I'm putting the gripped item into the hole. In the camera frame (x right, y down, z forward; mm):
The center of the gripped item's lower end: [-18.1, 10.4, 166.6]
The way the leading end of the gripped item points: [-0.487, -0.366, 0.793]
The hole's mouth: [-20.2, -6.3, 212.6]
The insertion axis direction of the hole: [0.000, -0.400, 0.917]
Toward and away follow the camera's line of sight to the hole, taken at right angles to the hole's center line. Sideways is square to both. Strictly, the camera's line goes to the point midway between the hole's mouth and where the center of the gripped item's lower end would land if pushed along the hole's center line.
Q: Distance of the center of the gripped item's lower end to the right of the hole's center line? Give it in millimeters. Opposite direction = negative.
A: 1.3

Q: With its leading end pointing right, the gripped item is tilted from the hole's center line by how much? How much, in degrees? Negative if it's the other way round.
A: -28.5

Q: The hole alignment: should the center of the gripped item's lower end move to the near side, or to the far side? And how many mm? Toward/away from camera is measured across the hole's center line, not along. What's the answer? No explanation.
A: 3.5 mm to the far side
